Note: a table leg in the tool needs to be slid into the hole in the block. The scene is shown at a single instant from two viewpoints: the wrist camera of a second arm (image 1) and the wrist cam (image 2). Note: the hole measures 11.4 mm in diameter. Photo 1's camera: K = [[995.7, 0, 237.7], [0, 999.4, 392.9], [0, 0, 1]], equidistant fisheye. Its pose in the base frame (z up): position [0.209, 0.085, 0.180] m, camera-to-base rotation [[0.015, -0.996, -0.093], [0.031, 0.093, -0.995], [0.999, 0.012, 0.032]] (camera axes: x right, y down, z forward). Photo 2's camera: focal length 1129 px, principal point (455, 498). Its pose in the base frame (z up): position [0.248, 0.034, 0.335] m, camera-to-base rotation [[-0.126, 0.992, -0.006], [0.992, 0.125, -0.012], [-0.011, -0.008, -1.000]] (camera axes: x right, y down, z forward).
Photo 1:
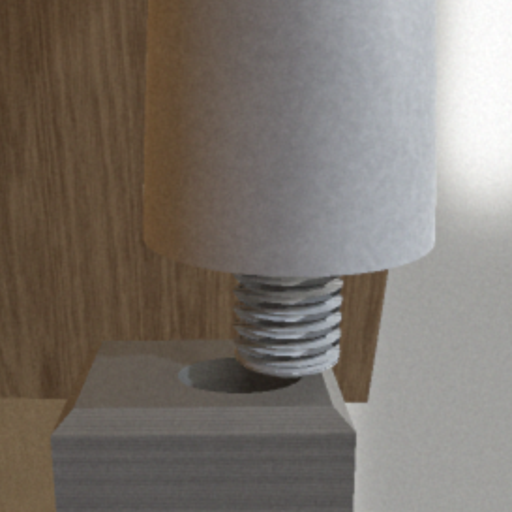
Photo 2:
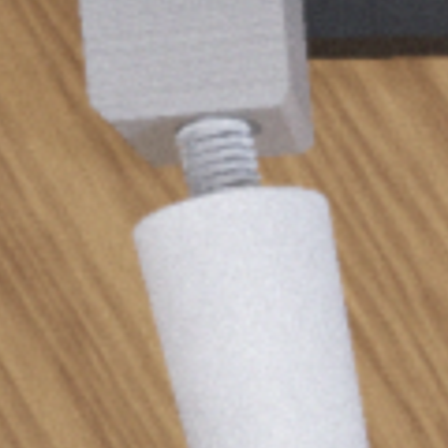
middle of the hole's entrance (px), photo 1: (239, 374)
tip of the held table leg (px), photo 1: (286, 357)
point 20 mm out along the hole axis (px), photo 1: (239, 155)
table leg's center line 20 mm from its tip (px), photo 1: (290, 140)
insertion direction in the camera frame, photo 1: [0.00, 0.95, 0.30]
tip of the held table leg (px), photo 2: (212, 131)
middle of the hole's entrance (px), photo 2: (219, 130)
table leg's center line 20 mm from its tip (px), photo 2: (244, 281)
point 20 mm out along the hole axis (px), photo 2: (233, 277)
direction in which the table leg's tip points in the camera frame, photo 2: [-0.21, -0.98, -0.01]
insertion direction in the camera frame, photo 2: [-0.09, -1.00, -0.02]
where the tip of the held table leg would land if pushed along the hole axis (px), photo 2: (211, 120)
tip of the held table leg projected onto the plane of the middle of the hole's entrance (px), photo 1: (286, 373)
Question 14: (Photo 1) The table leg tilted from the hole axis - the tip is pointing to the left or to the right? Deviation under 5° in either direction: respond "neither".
neither
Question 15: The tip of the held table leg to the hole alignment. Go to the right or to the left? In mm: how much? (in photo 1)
4 mm left
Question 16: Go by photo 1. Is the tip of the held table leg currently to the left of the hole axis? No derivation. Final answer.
no
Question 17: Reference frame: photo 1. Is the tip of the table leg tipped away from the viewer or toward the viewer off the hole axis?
away
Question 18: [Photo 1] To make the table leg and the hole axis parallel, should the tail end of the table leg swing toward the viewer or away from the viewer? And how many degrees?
7° away
